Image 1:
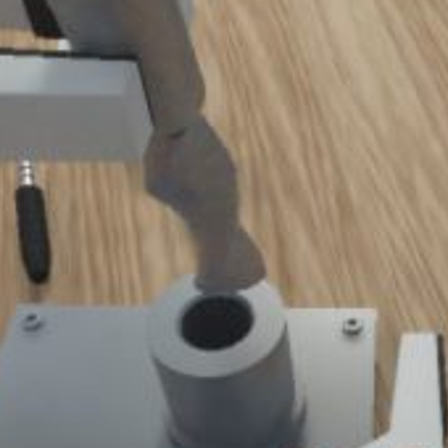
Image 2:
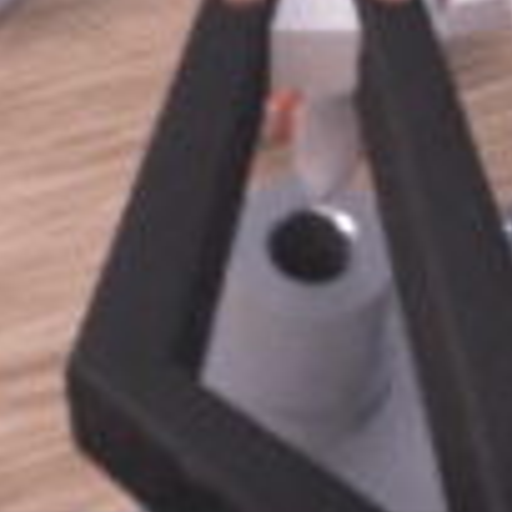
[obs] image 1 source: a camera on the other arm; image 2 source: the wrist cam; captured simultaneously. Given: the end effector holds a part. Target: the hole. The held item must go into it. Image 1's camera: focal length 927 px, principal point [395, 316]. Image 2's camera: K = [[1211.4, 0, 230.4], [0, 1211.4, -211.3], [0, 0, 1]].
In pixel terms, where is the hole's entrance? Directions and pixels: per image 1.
[215, 319]
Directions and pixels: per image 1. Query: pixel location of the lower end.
[230, 278]
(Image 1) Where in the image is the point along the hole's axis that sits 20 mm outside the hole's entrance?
[198, 246]
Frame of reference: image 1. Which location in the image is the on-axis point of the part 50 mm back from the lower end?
[160, 110]
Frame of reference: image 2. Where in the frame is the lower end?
[313, 167]
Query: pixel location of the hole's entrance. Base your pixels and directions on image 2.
[311, 243]
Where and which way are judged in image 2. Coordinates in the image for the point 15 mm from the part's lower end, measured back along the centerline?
[345, 102]
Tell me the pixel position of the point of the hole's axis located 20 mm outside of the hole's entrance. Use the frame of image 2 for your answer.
[315, 157]
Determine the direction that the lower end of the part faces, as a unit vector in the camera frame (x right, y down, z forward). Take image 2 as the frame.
[-0.28, 0.80, 0.52]
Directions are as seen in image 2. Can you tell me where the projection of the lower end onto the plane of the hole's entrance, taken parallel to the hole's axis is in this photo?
[310, 218]
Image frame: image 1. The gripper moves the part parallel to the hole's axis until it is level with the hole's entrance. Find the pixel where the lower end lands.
[239, 322]
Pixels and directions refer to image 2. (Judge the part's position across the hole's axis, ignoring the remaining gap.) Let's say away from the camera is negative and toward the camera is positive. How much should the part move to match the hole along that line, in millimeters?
+5 mm
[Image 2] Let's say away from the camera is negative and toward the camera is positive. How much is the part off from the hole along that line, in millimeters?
-5 mm
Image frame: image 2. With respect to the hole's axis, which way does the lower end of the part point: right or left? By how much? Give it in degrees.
left, 16°
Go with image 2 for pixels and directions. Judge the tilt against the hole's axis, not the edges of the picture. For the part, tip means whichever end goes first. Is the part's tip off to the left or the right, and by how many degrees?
The left, 16°
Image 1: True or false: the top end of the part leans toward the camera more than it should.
True
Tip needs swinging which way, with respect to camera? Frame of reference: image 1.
Toward the camera.
